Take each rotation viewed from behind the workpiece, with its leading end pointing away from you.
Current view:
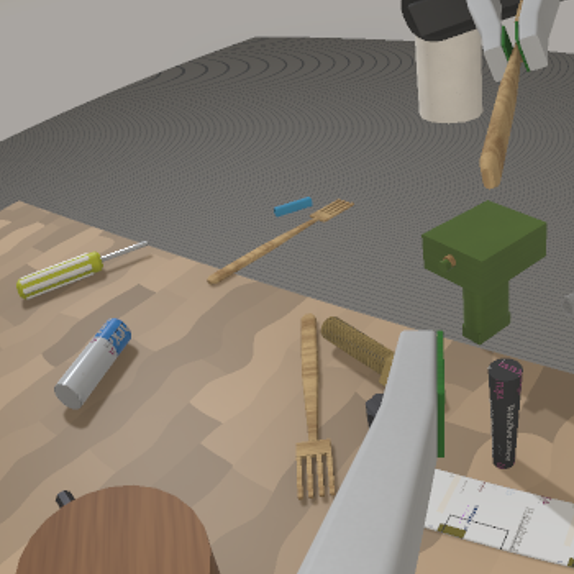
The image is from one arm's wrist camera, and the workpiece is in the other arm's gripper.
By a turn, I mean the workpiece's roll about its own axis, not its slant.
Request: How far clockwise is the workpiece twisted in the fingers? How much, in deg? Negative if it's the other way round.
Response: -11.3
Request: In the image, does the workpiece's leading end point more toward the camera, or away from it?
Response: Toward
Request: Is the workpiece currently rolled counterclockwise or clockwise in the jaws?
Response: Counterclockwise
